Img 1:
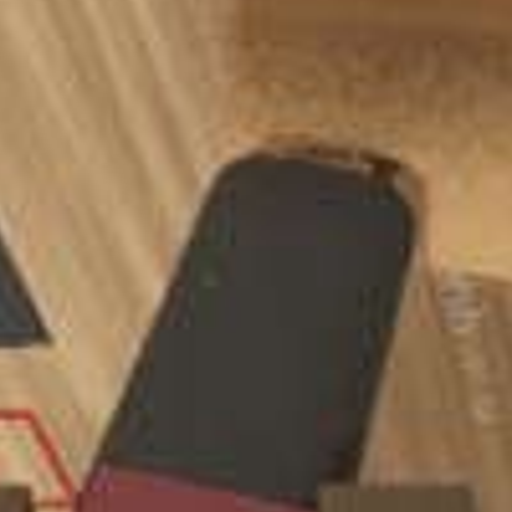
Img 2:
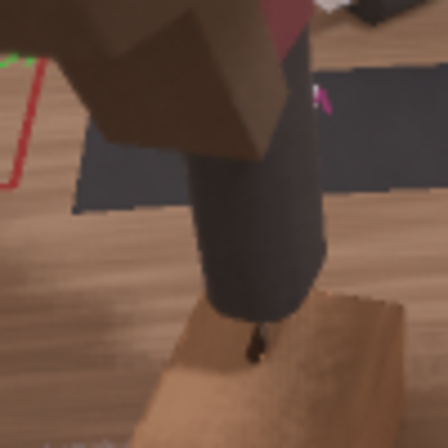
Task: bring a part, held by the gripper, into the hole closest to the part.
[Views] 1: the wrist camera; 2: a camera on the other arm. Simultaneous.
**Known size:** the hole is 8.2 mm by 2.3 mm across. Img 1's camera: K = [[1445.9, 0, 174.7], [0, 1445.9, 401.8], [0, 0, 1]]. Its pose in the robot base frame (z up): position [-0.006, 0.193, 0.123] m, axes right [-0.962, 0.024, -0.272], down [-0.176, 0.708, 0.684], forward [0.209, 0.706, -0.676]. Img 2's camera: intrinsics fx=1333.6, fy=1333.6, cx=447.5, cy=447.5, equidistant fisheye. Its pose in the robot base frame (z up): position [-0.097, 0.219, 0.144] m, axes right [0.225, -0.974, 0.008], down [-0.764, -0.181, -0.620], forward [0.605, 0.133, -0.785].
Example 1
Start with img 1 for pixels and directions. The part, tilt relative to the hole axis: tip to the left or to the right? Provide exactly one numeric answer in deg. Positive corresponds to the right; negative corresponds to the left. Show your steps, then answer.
Tip at [331, 162]
30 mm back along its center line: [249, 407]
If it were straight, that would be at [245, 406]
The difference has a component of 3.4 px to the right
At about 14.29 px/mm, that's 3.4 / 14.29 = 0.2 mm
Its back end leans asin(0.2 / 30) = 0° that way
Answer: 0

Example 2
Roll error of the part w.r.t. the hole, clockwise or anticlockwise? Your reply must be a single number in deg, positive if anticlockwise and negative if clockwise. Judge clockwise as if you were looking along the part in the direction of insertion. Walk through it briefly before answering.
Across its tip, its midline runs from [289, 154] to [373, 169]
Matched to the hole, that would run from [289, 156] to [373, 167]
So it's rolled about 3° clockwise
Answer: -3

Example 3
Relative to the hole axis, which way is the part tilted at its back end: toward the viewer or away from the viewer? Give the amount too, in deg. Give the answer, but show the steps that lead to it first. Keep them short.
Tip at [331, 162]
30 mm back along its center line: [249, 407]
If it were straight, that would be at [245, 406]
The difference has a component of 0.3 px toward the viewer
At about 9.81 px/mm, that's 0.3 / 9.81 = 0.0 mm
Its back end leans asin(0.0 / 30) = 0° that way
Answer: 0°

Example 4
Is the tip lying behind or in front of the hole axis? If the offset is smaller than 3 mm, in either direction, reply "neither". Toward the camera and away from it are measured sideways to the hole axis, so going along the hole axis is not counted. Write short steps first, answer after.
Img 1: tip at [331, 162], hole at [352, 167]
Img 2: tip at [273, 322], hole at [259, 338]
Let g be the gap along the axis, d the offset away from img 1's camera, and s the offset to the right in img 1
s ≈ -1.9 mm
In img 1 it looks 0.1 mm out along the axis: 0.59 g + 0.8 d + 0.01 s = 0.1
In img 2 it looks 2.0 mm across the axis (right is positive): -0.81 d - 0.59 s = 2.0
Solving: g = 1.7 mm, d = -1.1 mm
Answer: neither
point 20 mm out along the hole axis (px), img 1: [303, 319]
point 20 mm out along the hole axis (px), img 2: [243, 220]
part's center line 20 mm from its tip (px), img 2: [258, 203]
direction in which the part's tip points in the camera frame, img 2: [-0.01, 0.61, 0.79]
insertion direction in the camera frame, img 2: [-0.01, 0.62, 0.78]
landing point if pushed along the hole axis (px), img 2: [274, 331]
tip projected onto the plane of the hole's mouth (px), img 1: [335, 150]

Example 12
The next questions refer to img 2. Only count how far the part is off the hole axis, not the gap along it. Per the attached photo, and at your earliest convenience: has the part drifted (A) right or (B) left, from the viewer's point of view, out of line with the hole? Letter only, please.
A

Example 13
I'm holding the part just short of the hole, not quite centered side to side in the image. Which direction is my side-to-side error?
Rightward.

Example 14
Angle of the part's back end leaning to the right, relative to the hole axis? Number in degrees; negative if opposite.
0
